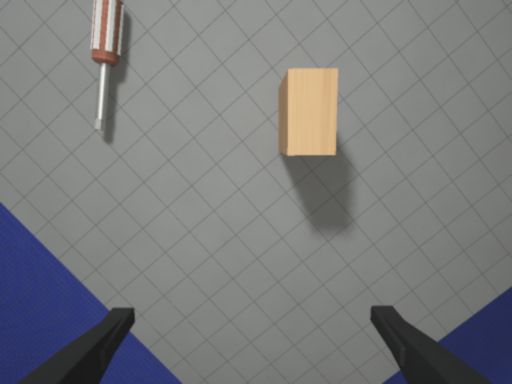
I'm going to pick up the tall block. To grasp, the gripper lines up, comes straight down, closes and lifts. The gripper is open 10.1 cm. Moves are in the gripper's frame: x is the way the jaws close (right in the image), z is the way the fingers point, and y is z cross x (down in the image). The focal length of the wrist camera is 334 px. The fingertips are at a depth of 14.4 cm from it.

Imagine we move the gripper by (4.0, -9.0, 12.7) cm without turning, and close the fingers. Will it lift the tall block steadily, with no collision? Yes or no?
Yes

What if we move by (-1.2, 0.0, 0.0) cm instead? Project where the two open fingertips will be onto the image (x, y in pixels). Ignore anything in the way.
(106, 316) and (341, 314)

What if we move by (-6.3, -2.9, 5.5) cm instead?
(55, 218) and (231, 217)

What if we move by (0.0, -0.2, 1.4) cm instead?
(145, 295) and (360, 293)
